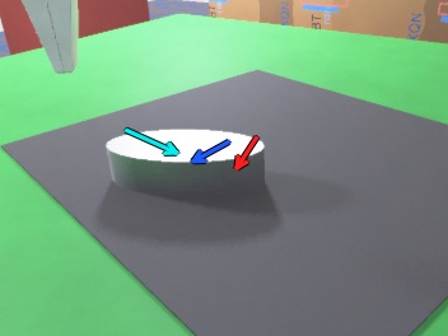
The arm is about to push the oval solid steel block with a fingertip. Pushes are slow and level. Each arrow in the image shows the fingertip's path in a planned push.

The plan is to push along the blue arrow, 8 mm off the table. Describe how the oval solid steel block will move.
It slides along with almost no turn.
